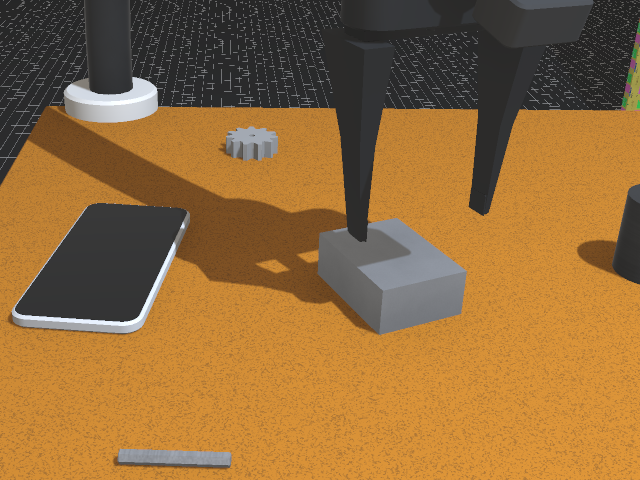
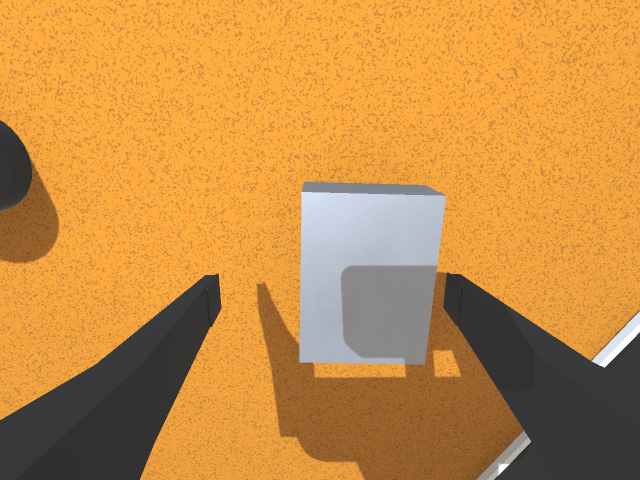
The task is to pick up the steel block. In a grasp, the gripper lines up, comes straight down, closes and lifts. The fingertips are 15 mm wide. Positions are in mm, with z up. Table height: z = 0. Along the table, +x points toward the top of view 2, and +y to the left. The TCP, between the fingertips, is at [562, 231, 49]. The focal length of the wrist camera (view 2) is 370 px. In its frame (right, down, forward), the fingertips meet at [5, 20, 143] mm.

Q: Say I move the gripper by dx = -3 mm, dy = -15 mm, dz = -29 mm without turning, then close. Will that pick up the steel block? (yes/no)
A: yes
